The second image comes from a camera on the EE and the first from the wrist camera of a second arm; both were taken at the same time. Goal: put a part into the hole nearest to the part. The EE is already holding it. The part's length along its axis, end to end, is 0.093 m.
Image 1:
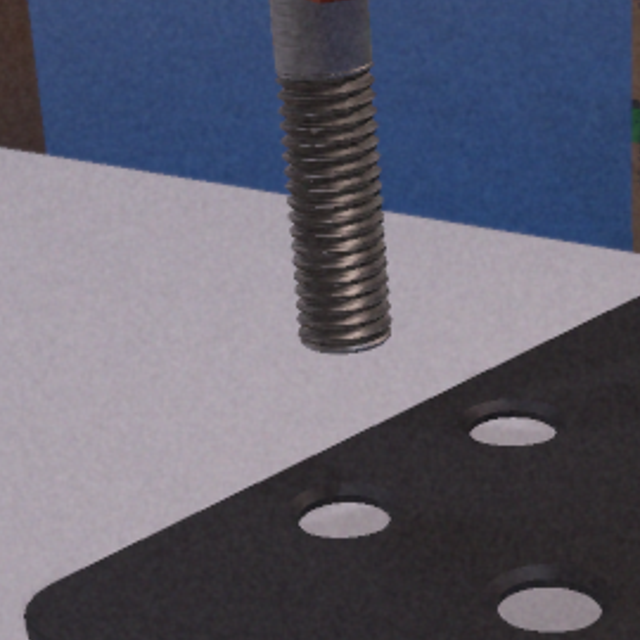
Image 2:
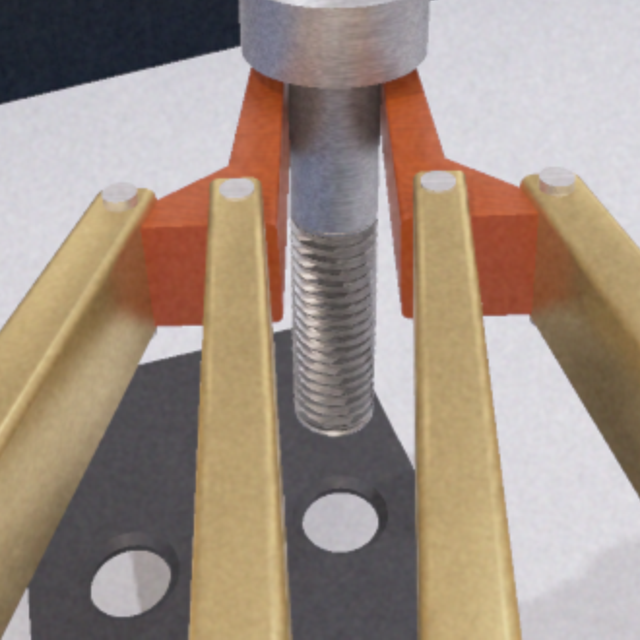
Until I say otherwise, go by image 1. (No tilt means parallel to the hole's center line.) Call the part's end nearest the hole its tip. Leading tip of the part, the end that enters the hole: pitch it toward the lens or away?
Away
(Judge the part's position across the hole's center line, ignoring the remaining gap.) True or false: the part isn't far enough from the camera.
False
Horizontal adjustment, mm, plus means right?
-2 mm
